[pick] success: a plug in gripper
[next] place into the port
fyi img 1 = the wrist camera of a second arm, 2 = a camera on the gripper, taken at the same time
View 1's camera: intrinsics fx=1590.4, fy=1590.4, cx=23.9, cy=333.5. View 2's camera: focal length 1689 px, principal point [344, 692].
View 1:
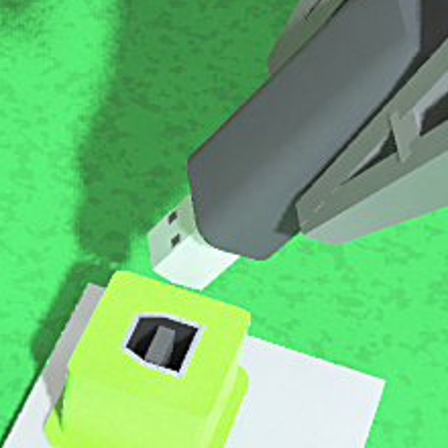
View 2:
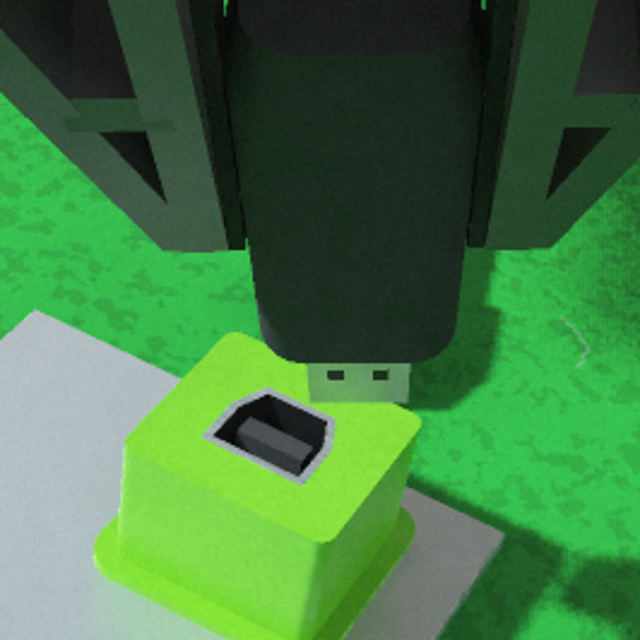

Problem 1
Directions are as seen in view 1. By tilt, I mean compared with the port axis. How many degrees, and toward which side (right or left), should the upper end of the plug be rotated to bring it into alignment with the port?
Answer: 27.4° to the left
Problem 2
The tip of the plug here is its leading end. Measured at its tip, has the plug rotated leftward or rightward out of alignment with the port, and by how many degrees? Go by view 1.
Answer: Leftward, 27.4°
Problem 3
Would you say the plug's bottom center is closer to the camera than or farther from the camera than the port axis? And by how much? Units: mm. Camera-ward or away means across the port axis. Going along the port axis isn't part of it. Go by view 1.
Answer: Farther, 5.7 mm
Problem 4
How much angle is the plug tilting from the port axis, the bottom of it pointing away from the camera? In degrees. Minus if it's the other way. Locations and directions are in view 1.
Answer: 1.9
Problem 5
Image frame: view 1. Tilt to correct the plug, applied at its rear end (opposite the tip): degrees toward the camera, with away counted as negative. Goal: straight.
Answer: -1.9°
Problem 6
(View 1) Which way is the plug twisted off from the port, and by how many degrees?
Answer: Counterclockwise, 29.2°
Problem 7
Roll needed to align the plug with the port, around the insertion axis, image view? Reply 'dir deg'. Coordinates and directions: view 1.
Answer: cw 29.2
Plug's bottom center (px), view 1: [172, 258]
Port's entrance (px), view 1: [160, 340]
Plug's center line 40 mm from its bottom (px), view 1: [376, 72]
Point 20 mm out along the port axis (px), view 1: [180, 232]
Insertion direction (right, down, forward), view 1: [-0.06, 0.66, 0.75]
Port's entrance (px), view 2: [276, 431]
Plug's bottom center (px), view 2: [358, 362]
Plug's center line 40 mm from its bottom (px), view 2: [355, 75]
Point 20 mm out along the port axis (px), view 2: [310, 240]
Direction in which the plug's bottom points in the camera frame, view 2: [0.01, 0.23, 0.97]
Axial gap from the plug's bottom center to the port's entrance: 9.6 mm
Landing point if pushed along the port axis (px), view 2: [340, 448]
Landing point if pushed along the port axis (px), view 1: [163, 309]
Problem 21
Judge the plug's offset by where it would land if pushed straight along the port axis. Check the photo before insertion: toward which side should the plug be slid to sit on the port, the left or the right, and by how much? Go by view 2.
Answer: The left, 5.6 mm
